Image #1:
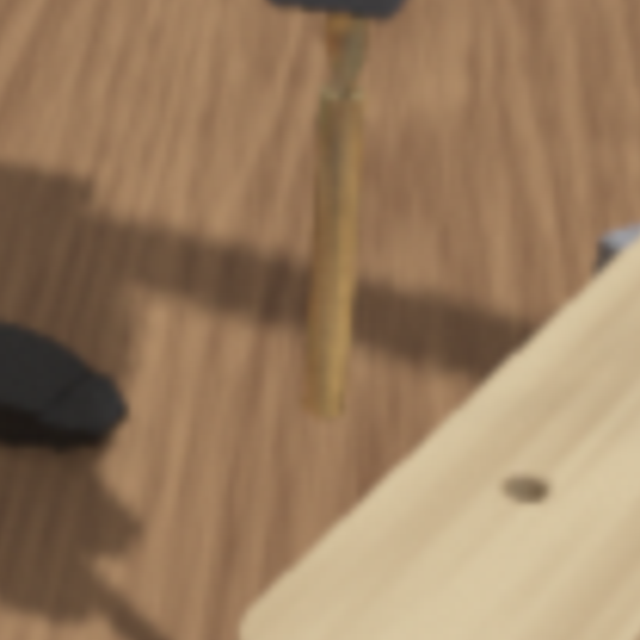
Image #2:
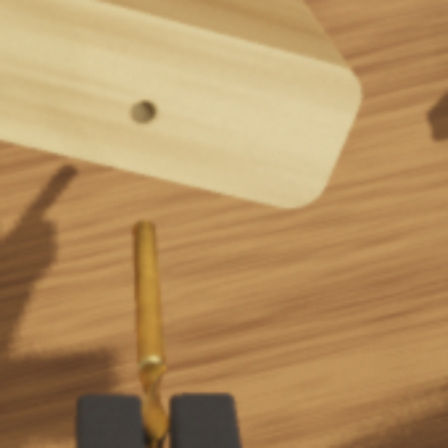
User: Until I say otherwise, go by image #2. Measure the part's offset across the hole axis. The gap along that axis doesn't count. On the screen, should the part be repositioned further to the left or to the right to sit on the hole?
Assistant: It should be repositioned further to the right.
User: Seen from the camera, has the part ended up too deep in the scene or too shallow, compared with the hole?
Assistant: Too deep
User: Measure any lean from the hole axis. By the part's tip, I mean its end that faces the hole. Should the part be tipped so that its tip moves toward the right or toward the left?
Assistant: Its tip should move toward the left.
